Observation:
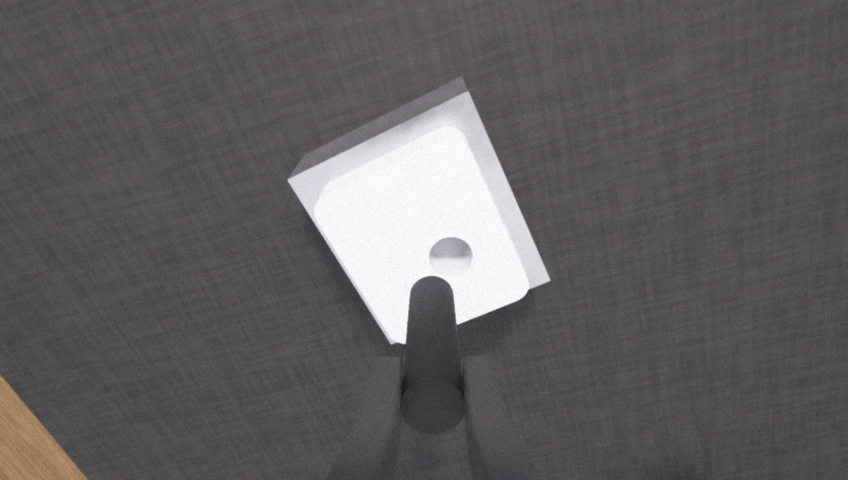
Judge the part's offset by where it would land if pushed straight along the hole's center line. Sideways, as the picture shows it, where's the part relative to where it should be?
Too far left

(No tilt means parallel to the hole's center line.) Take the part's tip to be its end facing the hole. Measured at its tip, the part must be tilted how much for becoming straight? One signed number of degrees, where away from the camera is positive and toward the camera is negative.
-7°

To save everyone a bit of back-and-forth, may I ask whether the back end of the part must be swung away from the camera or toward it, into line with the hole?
Away

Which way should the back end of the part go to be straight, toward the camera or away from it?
Away from the camera, by 7°.
